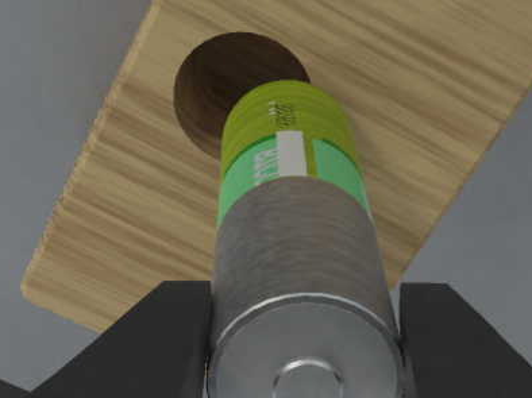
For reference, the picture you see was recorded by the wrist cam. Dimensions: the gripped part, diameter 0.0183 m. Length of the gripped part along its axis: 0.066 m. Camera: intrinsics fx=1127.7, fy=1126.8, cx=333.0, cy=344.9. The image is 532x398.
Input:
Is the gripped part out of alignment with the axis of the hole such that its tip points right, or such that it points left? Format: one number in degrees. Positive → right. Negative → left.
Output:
-3
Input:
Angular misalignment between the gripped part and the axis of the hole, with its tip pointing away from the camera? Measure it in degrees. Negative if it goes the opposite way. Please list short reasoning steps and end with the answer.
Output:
Tip at [287, 143]
50 mm back along its center line: [300, 307]
If it were straight, that would be at [270, 339]
The difference has a component of 33.8 px towards the camera
At about 8.17 px/mm, that's 33.8 / 8.17 = 4.1 mm
Its rear end leans asin(4.1 / 50) = 5° that way, so its tip points away from the camera
Answer: 5
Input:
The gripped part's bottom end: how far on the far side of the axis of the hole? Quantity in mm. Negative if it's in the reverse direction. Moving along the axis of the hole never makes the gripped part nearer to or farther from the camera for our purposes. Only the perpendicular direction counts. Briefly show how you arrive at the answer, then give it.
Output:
Tip at [287, 143], hole at [243, 101]
Gap along the axis ≈ 4.0 mm
Pushed straight in, it lands at [288, 131]
Its miss has a component of 23.9 px away from the camera
Scale that way ≈ 6.6 px/mm
Offset = 23.9 / 6.6 = 3.6 mm
Answer: 3.6
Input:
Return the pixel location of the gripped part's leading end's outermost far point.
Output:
[279, 203]
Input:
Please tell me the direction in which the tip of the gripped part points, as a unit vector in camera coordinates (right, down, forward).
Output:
[-0.06, -0.49, 0.87]
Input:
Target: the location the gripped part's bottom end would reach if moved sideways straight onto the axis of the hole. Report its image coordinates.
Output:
[241, 111]
